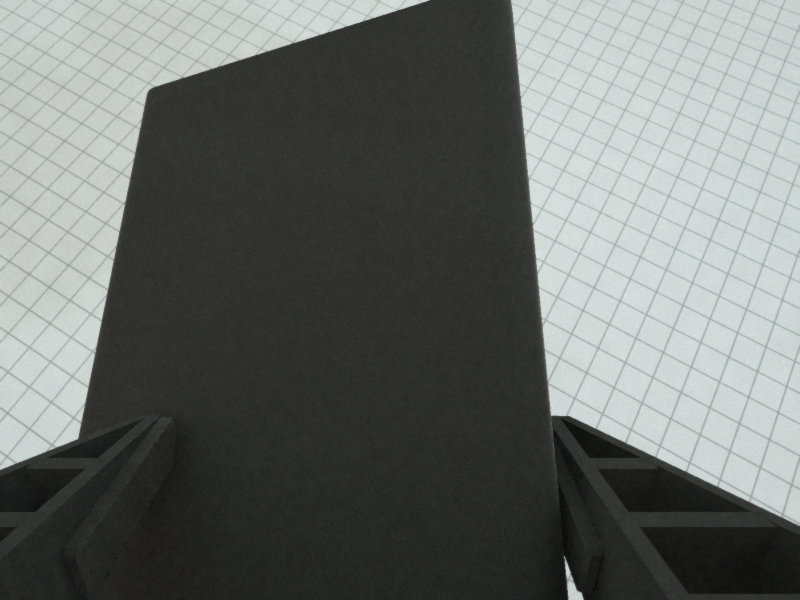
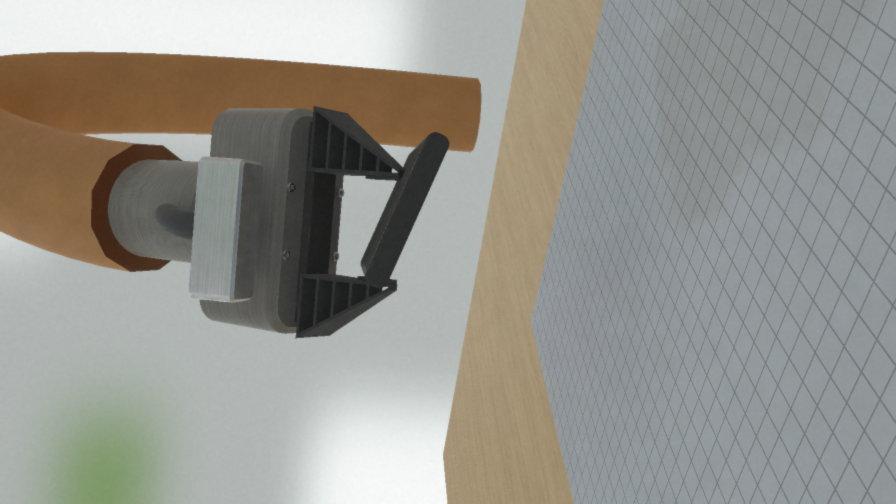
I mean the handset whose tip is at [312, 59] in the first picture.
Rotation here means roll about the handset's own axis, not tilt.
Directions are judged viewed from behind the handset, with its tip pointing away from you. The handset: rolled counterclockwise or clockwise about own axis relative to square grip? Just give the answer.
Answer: counterclockwise
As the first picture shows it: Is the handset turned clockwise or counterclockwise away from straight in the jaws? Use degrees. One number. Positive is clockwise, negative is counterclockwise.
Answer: -20
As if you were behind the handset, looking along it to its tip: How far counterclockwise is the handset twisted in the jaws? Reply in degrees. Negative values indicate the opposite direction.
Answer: 20
